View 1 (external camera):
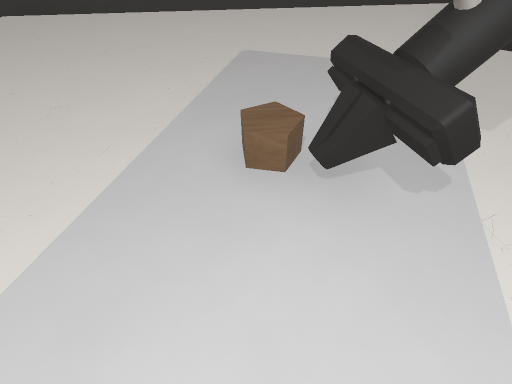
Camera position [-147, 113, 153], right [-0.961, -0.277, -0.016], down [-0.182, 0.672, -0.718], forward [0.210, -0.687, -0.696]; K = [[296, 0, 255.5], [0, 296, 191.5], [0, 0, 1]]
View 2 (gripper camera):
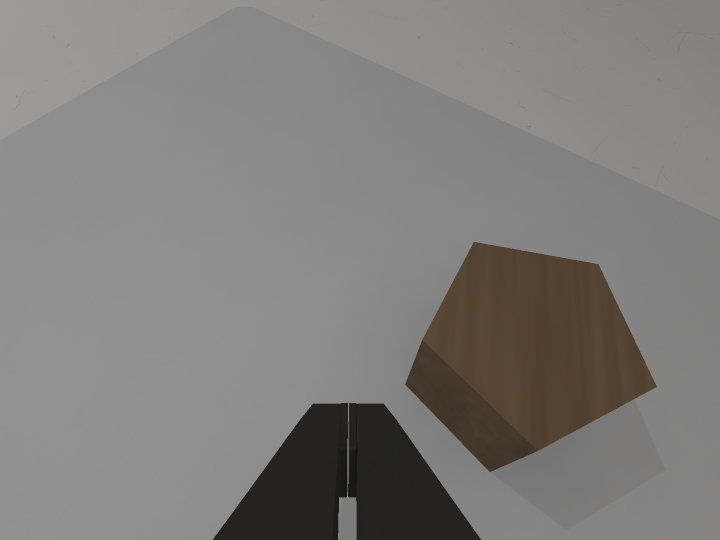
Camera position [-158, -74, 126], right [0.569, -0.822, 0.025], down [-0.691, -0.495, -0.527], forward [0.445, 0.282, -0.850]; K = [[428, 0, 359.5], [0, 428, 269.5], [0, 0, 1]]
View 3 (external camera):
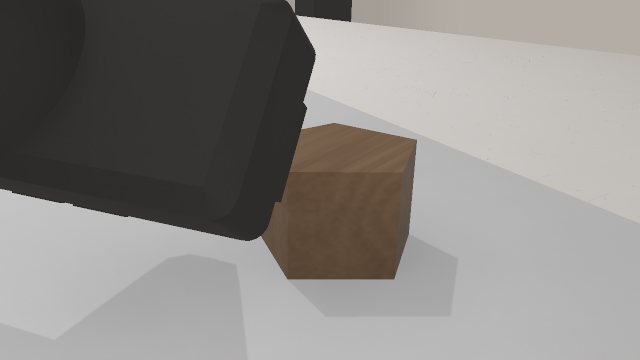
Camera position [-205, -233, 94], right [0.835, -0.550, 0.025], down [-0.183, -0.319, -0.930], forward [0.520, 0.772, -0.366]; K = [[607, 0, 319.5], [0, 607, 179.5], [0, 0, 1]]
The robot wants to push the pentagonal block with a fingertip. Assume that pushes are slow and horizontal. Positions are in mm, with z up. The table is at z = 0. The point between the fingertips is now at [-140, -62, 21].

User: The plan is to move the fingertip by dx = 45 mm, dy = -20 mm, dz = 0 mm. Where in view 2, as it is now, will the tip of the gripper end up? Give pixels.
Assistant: [507, 326]

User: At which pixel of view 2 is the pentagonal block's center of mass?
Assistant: [512, 355]

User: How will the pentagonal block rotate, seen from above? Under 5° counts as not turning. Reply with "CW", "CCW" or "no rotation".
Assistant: CW
